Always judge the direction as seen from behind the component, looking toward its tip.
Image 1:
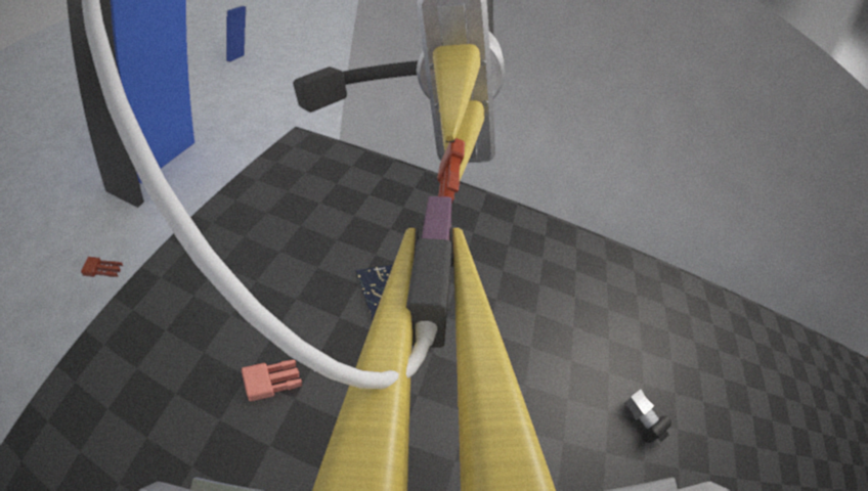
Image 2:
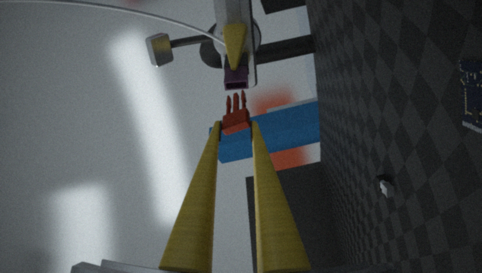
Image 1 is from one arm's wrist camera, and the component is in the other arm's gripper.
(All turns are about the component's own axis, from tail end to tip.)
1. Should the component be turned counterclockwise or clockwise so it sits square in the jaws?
Clockwise
